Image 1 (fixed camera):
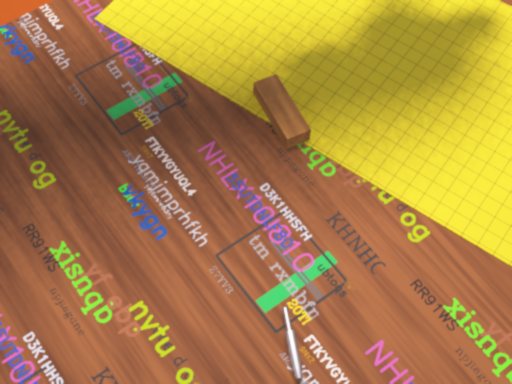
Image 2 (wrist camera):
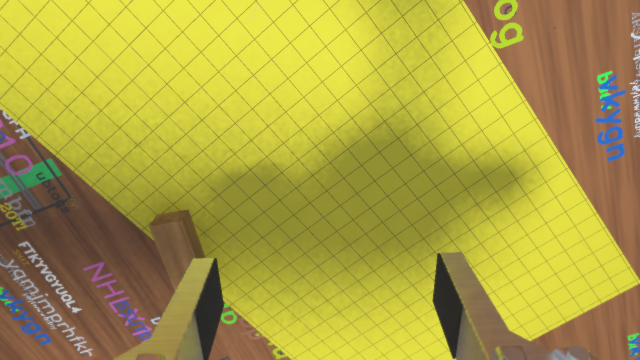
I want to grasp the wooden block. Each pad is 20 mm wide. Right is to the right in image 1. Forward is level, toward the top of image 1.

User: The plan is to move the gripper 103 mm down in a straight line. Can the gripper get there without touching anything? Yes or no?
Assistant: Yes
